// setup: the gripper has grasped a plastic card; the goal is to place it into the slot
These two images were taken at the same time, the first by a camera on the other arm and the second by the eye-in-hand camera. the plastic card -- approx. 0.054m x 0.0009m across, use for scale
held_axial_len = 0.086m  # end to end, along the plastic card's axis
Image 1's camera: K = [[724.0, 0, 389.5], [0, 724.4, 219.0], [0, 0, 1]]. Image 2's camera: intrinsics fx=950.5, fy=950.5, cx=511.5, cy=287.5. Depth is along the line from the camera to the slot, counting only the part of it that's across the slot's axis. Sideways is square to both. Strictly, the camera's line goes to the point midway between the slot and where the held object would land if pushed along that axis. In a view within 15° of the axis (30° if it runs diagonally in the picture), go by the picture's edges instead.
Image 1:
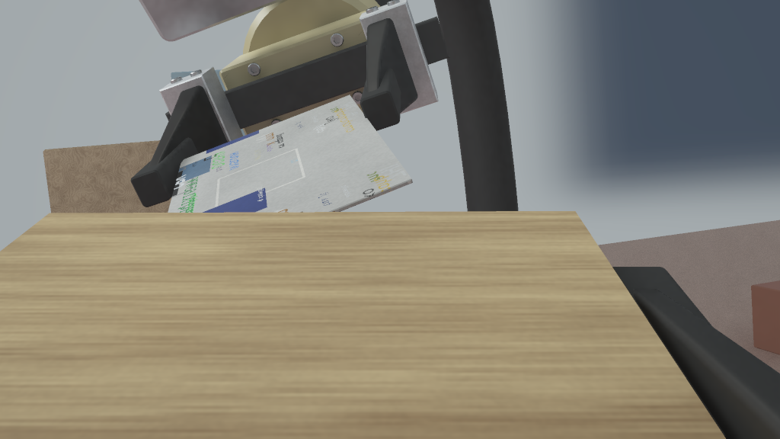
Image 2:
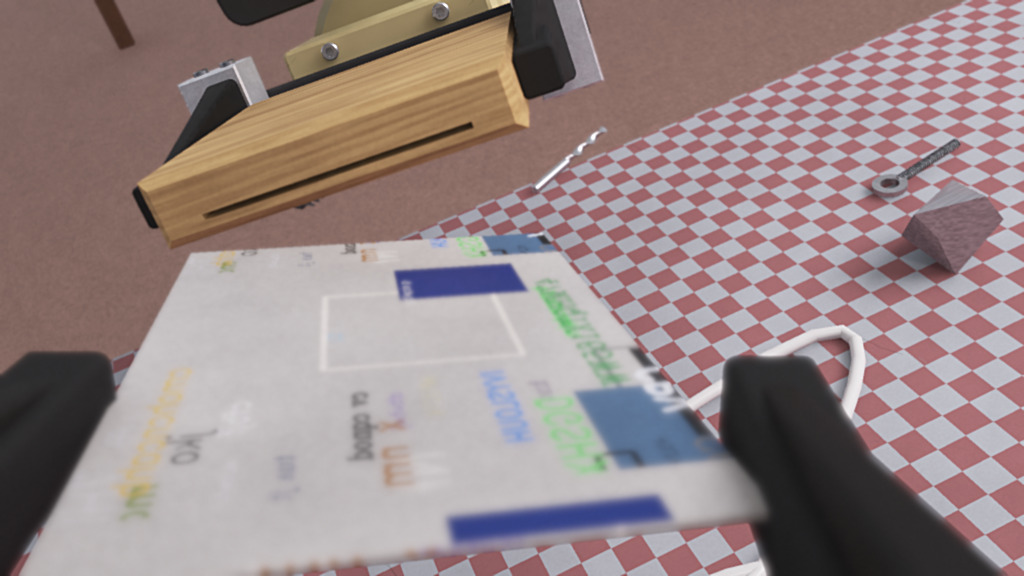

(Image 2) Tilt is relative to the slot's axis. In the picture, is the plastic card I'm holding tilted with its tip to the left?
Yes
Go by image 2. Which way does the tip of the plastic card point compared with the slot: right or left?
Left
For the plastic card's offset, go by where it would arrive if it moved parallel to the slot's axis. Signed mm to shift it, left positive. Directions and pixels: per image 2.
11.5 mm
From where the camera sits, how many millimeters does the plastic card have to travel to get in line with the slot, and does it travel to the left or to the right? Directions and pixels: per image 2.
11.5 mm, to the left
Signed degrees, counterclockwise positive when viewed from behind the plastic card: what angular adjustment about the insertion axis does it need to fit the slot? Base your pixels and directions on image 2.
+19
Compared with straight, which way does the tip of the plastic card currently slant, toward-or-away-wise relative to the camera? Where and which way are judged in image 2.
Away from the camera
